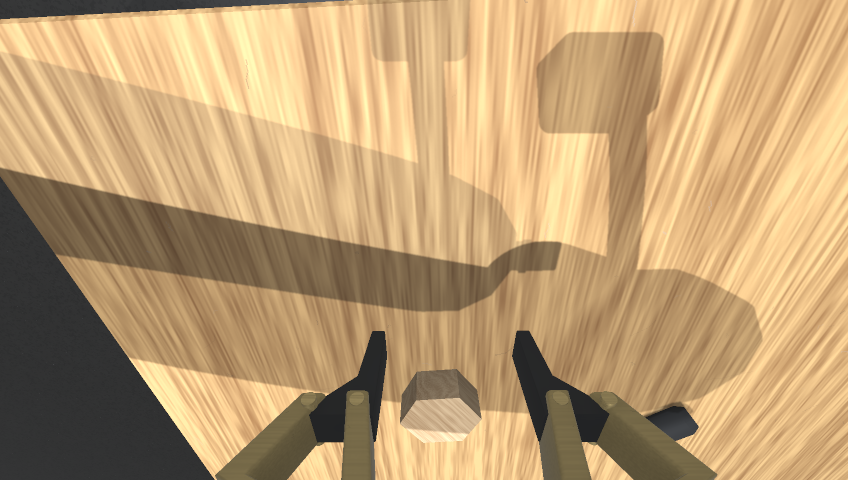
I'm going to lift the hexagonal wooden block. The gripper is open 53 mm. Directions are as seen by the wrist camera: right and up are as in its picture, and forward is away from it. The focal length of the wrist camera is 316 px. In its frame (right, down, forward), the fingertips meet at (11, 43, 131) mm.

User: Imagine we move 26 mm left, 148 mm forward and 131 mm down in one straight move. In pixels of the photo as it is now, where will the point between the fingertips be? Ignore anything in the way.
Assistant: (406, 437)

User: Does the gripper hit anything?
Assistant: Yes
